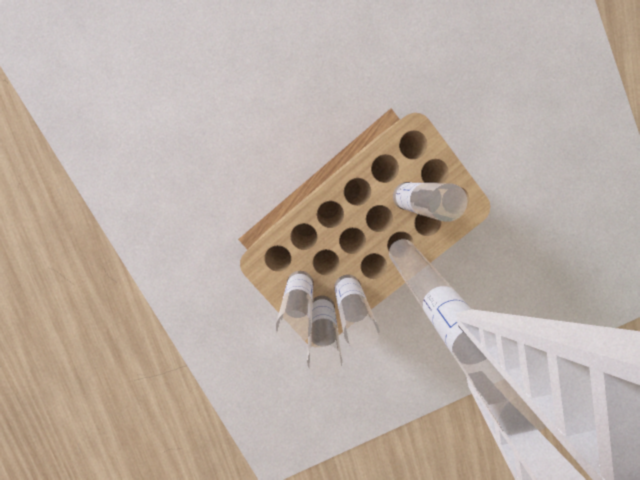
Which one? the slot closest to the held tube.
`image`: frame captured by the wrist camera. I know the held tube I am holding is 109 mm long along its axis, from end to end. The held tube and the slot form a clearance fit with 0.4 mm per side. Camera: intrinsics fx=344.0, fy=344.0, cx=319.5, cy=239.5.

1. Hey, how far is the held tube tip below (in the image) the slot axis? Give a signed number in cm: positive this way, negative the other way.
0.24
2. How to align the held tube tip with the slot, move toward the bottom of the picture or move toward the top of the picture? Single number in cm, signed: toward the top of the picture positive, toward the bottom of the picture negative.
0.24
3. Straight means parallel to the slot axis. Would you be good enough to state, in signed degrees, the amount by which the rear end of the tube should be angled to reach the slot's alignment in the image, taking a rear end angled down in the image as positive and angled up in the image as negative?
-10°
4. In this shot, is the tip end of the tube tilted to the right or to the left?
It's tilted to the left.
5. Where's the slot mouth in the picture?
(400, 244)
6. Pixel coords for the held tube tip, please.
(401, 251)
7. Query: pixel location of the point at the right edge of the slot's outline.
(414, 244)
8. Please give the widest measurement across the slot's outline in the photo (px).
27
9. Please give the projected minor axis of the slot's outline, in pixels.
26
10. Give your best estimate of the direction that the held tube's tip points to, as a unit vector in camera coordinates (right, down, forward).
[-0.06, -0.34, 0.94]
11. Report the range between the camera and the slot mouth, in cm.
20.0 cm
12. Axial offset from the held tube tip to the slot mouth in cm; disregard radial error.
0.73 cm
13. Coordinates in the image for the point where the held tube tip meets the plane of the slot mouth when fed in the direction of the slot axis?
(398, 248)
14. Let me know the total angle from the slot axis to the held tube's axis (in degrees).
11
